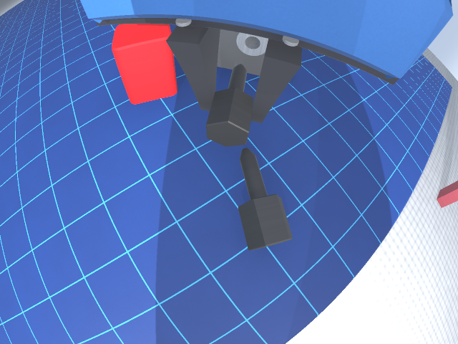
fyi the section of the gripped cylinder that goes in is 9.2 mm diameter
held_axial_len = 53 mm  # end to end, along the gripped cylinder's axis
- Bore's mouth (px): [252, 42]
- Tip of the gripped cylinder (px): [240, 66]
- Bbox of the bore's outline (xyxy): [245, 36, 260, 49]
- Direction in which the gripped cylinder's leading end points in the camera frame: [0.16, -0.91, 0.38]
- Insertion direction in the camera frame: [0.21, -0.88, 0.42]
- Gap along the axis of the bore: 25 mm
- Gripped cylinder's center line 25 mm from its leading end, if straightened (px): [232, 92]
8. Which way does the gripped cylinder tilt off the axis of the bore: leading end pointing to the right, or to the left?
Left
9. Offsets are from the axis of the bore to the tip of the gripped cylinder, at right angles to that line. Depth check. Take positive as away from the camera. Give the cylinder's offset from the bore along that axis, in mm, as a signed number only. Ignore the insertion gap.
+5
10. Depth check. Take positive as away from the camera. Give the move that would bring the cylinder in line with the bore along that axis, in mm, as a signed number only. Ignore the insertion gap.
-5
